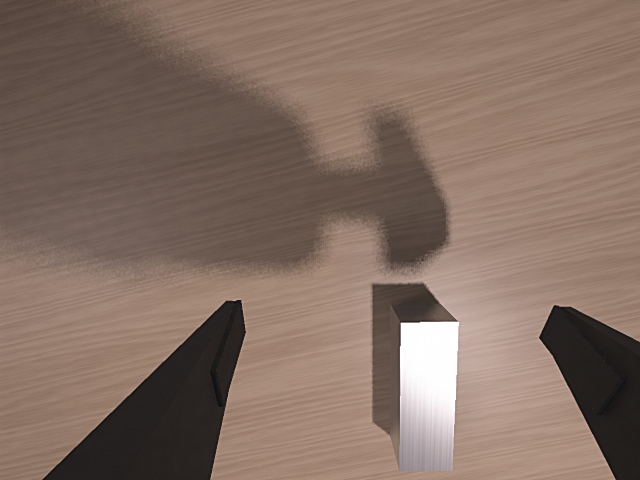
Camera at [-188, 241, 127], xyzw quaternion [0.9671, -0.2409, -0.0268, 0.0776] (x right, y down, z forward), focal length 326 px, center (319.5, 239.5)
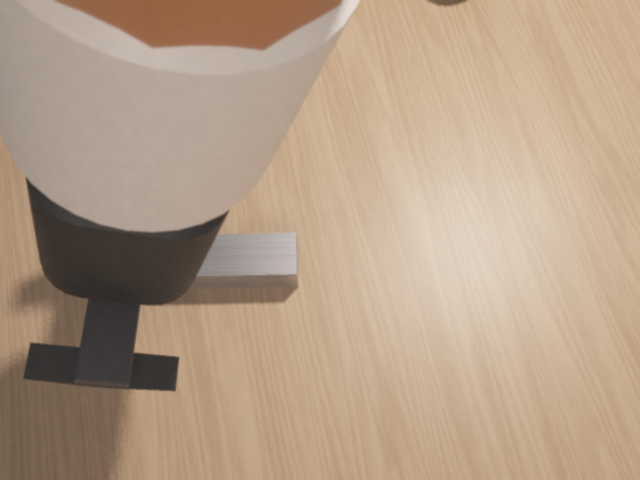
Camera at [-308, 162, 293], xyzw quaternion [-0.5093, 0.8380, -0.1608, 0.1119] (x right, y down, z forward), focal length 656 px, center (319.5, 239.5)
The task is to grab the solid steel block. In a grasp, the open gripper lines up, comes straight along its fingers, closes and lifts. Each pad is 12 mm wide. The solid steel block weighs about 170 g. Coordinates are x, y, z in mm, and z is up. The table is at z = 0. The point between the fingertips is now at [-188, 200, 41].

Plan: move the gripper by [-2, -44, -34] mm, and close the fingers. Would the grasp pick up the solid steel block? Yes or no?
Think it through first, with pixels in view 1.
Open fingertips: [316, 377] and [524, 381]
Their height above the table: 7 mm
Way in: clear.
The fingers overlap it by 14 mm from their tips.
Width at the pads: 20 mm
Once gripped, the pads press on it head-on.
Weight: about 170 g
Center of mass: [420, 385]
The pads can hold that.
Answer: Yes
